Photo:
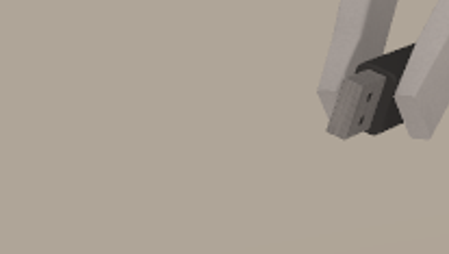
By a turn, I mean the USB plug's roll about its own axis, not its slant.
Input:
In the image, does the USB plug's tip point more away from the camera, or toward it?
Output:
Toward

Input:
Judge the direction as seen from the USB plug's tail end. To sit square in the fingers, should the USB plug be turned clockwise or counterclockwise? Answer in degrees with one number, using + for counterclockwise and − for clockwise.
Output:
-21

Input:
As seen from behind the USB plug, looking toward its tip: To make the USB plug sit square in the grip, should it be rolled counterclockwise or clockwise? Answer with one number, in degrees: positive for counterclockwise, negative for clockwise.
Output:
-21

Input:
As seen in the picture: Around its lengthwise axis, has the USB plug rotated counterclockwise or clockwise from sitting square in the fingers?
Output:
Clockwise
